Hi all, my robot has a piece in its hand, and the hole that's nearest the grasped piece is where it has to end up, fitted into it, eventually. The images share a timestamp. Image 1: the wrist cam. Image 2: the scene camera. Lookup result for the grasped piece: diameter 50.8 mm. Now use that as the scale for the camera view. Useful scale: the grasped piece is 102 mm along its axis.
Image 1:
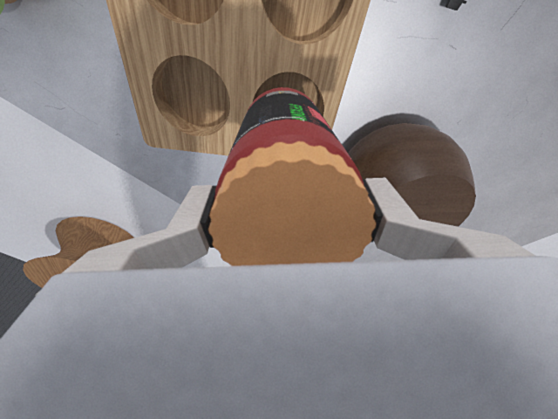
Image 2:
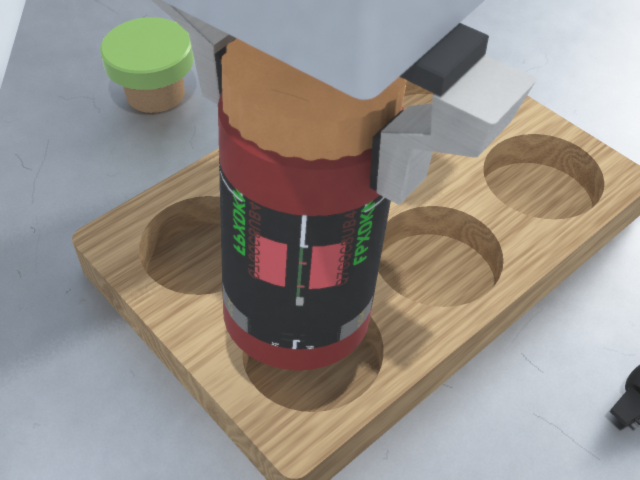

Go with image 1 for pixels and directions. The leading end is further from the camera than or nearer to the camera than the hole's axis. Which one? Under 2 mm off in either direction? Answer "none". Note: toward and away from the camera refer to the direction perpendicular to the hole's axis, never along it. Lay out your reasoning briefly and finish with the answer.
Image 1: leading end at (282, 130), hole at (287, 113)
Image 2: leading end at (296, 313), hole at (312, 348)
Let g be the gap along the axis, d the offset away from image 1's camera, and s the offset to the right in image 1
s ≈ -4.7 mm
In image 1 it looks 9.7 mm out along the axis: 0.32 g + 0.95 d + 0.04 s = 9.7
In image 2 it looks 12.0 mm out along the axis: 0.54 g - 0.69 d - 0.49 s = 12.0
Solving: g = 21.9 mm, d = 3.0 mm
Final answer: further
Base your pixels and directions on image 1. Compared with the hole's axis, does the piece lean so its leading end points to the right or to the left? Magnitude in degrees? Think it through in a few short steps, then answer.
Leading end at (282, 130)
50 mm back along its center line: (285, 161)
If it were straight, that would be at (284, 170)
The difference has a component of 1.4 px to the right
At about 2.05 px/mm, that's 1.4 / 2.05 = 0.7 mm
Its tail end leans asin(0.7 / 50) = 1° that way, so its leading end points to the left
Final answer: left, 1°
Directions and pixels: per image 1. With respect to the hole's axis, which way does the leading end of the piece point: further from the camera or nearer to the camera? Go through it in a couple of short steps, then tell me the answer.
If it were straight, the piece would be seen about 22° from end-on
It's seen about 17° from end-on
Its tail end leans 22 - 17 = 5° nearer to the camera, so its leading end points further from the camera
Final answer: further
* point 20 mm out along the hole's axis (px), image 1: (289, 123)
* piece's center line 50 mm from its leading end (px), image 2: (304, 209)
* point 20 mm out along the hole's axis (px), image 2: (312, 317)
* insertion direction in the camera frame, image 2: [0.00, 0.64, 0.77]
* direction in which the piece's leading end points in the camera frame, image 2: [-0.07, 0.70, 0.72]
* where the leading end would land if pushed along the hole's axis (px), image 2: (297, 347)
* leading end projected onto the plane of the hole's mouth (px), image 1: (281, 118)
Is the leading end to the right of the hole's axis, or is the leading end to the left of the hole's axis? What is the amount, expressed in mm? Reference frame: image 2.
left, 5.5 mm
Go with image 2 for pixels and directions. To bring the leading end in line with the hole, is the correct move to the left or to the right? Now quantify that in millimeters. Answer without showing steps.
right, 5.5 mm
